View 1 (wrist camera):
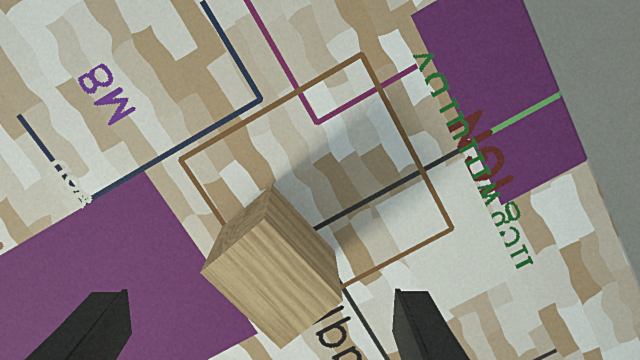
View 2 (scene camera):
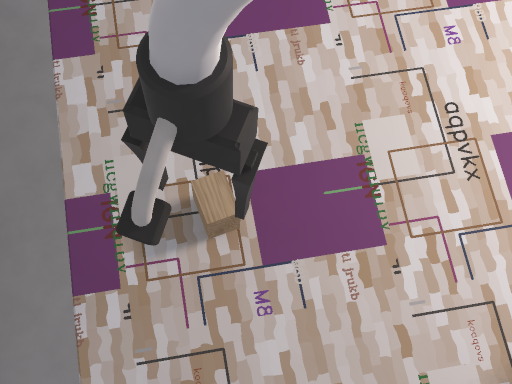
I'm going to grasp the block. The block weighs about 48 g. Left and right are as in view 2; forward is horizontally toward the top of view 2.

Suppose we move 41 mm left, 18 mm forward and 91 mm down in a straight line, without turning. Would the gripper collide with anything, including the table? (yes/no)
yes
